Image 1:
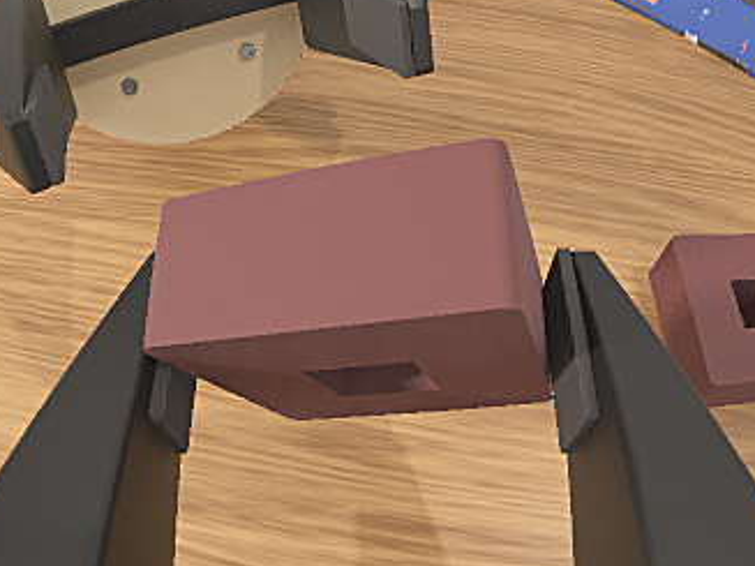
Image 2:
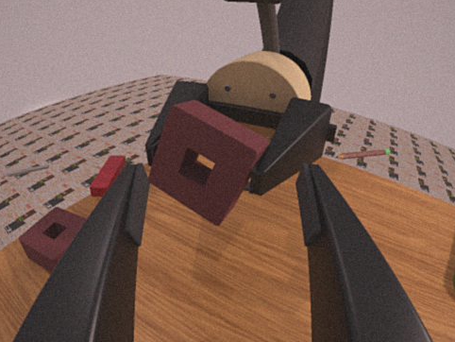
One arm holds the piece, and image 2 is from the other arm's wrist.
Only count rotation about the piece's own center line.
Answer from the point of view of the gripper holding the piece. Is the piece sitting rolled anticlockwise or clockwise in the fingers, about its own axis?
Anticlockwise

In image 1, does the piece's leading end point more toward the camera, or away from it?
Away

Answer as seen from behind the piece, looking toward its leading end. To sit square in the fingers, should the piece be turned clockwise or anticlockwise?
Clockwise
